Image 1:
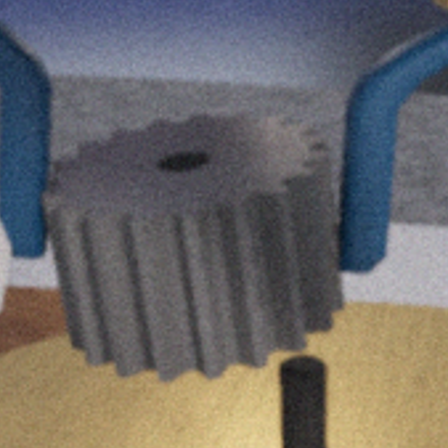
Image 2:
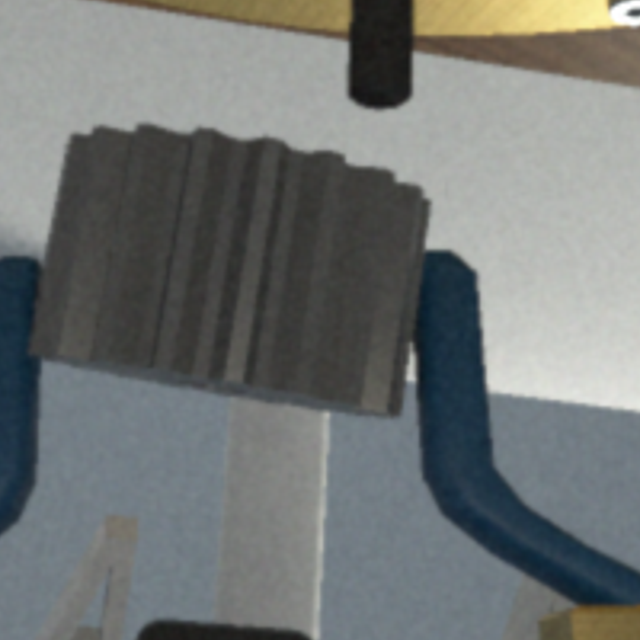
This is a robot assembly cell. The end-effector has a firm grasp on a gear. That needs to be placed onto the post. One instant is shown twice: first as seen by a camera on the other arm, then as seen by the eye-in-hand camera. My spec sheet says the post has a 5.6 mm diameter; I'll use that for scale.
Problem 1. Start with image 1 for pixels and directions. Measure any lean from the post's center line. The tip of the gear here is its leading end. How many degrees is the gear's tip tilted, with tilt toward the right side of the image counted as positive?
5.8°
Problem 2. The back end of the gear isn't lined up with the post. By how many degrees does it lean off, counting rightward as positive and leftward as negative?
-5.8°
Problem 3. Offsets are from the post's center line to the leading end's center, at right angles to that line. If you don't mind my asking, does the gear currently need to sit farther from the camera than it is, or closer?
farther
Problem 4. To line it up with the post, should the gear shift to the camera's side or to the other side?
the other side
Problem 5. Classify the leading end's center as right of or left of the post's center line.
Left
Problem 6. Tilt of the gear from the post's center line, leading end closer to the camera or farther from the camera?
Farther
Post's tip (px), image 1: (302, 361)
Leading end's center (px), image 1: (206, 312)
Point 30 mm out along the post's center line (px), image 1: (299, 105)
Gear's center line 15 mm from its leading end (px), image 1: (187, 188)
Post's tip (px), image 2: (379, 100)
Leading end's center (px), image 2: (247, 176)
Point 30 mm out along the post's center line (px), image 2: (367, 455)
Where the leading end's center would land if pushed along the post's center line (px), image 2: (252, 99)
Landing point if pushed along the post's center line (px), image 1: (208, 370)
